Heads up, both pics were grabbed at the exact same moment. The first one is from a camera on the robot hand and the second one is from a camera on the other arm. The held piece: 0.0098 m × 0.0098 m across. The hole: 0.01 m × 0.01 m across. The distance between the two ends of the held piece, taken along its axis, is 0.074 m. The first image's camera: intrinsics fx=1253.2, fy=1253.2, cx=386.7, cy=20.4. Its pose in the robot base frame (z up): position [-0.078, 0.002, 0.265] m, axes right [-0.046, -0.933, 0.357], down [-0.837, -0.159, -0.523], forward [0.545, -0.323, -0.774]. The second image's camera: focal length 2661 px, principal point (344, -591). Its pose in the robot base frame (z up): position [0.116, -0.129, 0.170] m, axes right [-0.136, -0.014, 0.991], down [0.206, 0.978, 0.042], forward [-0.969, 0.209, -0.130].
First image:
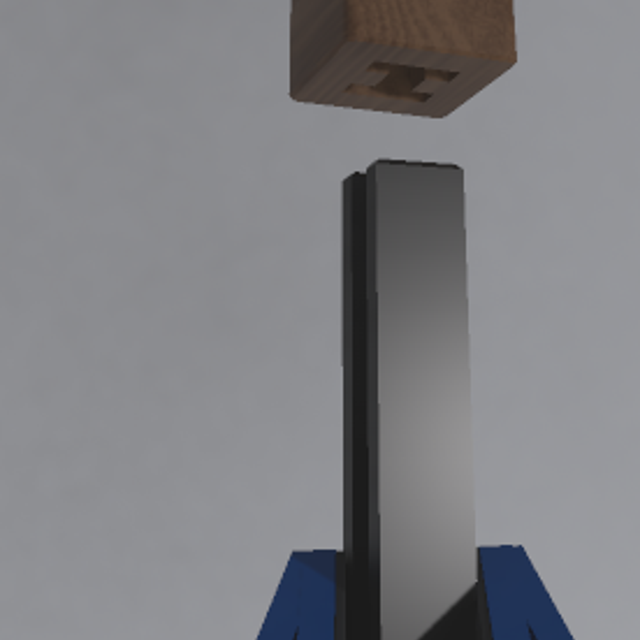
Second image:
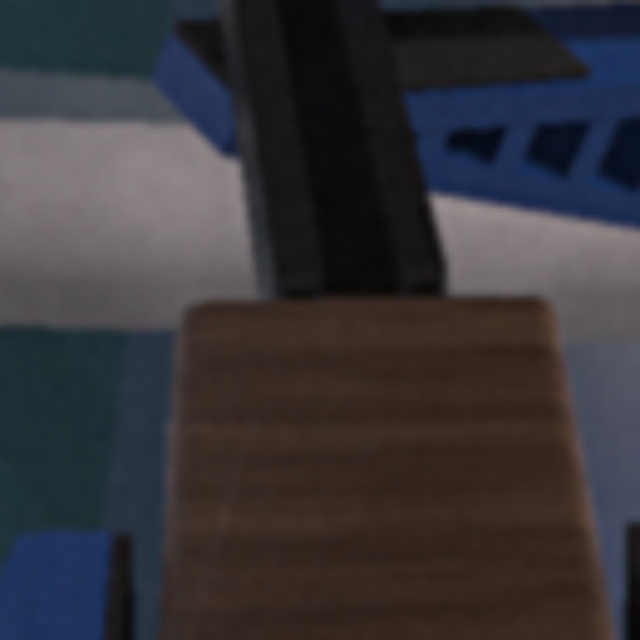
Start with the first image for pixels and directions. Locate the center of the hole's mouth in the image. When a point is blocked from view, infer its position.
(399, 82)

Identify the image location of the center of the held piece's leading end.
(401, 169)

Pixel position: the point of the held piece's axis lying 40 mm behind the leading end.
(408, 578)

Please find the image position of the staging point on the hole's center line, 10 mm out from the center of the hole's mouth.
(401, 170)

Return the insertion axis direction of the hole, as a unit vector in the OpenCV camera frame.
[-0.02, -0.92, 0.40]

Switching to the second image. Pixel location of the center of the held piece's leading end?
(362, 351)

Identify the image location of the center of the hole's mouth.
(367, 460)

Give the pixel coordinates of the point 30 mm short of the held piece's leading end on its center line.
(310, 81)

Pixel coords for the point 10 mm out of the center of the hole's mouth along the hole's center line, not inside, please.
(361, 349)

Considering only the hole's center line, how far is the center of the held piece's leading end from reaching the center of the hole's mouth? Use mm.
9.9 mm

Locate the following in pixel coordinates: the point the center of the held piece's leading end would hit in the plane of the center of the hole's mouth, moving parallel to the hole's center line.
(368, 461)

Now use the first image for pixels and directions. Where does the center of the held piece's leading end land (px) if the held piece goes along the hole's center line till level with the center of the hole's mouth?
(399, 82)

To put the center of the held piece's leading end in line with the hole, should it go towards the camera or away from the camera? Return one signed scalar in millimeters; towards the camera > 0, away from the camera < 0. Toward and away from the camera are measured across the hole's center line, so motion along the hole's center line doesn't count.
-0.1

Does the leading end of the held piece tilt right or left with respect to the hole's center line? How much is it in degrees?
0°

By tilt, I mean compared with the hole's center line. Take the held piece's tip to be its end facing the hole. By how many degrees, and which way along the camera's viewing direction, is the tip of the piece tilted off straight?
5° toward the camera

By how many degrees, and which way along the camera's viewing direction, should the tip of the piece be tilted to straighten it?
5° away from the camera

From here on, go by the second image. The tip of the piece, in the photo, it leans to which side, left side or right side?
right

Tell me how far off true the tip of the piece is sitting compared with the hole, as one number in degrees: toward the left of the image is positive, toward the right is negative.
-5°
